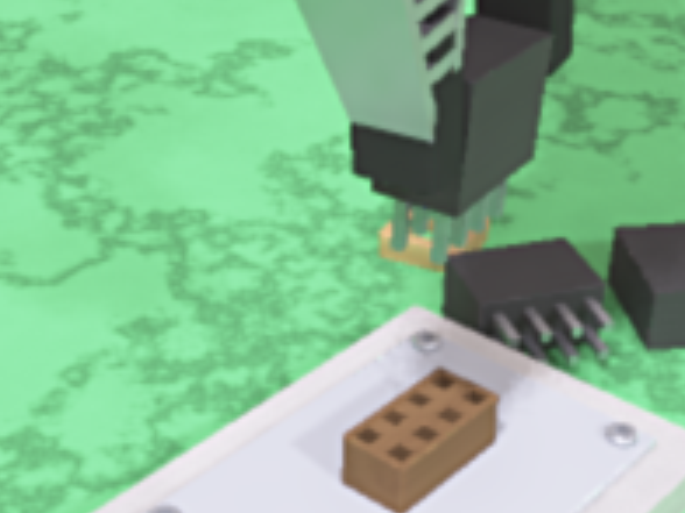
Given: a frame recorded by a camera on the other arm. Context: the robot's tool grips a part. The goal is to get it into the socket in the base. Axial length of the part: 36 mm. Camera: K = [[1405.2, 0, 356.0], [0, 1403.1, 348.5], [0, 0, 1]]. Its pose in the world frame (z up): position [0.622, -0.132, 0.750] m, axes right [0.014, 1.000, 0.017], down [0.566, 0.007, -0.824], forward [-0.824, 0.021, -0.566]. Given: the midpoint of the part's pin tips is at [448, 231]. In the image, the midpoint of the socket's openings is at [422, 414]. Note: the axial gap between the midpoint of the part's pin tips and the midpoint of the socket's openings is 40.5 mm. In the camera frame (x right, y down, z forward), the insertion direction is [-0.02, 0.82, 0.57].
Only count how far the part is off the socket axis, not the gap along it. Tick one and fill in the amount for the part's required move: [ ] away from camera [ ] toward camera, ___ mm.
Toward camera, 2.8 mm

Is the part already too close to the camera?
No

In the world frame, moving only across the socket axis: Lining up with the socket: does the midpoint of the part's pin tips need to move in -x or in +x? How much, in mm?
2.6 mm +x

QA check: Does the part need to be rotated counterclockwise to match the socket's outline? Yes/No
No

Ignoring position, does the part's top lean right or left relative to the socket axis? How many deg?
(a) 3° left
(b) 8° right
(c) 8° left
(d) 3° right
d

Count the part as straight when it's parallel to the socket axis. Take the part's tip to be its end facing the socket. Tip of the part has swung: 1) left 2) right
1

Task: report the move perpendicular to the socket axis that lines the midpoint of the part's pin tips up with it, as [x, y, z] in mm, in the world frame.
[2.6, -3.1, 0.0]

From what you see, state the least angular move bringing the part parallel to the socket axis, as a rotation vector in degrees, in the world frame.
[4, 4, 0]

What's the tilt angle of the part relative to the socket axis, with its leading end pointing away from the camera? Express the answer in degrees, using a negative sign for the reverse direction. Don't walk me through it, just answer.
-4

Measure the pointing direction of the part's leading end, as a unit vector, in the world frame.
[0.06, -0.06, -1.00]

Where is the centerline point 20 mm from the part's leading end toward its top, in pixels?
[460, 129]

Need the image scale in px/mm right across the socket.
5.0

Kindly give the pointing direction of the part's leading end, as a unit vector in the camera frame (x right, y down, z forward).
[-0.08, 0.86, 0.51]

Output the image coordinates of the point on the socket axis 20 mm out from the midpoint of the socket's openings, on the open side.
[427, 331]

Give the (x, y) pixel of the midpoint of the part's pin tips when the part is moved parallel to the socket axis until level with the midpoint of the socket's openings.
[437, 406]

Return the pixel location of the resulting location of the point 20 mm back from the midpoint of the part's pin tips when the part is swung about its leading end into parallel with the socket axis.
[454, 132]

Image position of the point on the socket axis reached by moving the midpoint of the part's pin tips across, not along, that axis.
[432, 237]
